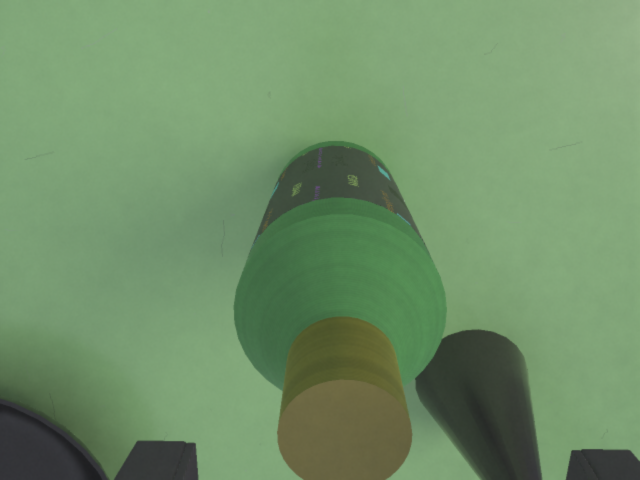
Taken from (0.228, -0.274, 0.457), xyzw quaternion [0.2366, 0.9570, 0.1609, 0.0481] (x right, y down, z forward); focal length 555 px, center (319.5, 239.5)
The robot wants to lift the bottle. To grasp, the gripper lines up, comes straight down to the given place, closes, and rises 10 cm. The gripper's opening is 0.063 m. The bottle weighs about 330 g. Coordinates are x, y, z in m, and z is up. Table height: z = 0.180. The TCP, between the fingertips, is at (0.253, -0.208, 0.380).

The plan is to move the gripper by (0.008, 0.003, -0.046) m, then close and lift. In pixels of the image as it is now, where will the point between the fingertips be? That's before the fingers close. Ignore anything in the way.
(341, 362)

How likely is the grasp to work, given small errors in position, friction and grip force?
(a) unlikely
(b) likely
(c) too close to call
b

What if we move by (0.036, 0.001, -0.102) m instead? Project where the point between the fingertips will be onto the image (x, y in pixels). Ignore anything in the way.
(267, 307)

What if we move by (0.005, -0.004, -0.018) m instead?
(339, 405)
